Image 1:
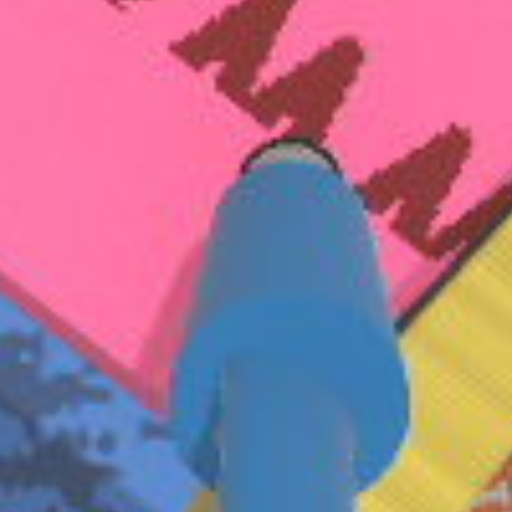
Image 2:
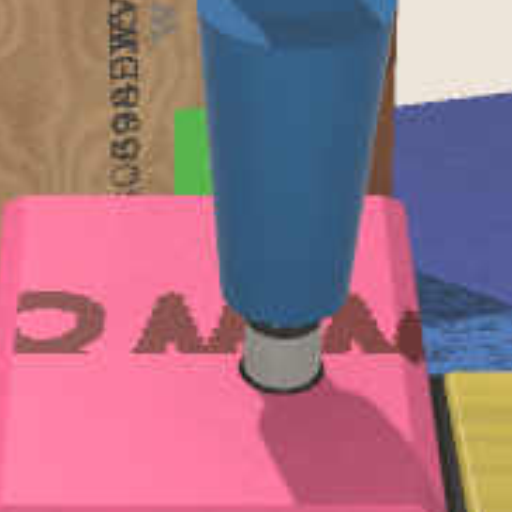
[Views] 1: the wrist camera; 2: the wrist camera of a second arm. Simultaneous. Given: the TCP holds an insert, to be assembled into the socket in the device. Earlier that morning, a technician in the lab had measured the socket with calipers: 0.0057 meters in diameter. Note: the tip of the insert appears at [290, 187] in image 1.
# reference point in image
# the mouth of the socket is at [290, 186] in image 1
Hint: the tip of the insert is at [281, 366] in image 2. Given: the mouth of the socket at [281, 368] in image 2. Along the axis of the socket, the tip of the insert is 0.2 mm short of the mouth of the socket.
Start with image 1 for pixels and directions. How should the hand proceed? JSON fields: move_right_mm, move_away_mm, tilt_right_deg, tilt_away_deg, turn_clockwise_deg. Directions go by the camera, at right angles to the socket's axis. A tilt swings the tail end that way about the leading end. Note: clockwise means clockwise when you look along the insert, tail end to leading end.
{"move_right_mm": 0.0, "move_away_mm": 0.0, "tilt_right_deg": 0, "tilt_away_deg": 0, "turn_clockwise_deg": 0}
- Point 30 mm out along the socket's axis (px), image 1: [287, 439]
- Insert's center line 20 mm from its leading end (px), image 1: [288, 349]
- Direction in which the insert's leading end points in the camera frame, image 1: [0.00, -0.52, 0.85]
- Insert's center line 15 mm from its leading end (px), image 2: [289, 167]
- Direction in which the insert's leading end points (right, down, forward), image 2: [0.00, 0.74, 0.67]
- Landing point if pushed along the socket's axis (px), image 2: [281, 368]
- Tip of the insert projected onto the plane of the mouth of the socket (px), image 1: [290, 186]

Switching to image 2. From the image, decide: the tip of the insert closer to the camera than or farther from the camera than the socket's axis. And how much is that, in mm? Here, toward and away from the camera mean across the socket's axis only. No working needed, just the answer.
0.0 mm

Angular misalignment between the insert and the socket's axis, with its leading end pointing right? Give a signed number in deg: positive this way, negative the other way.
0
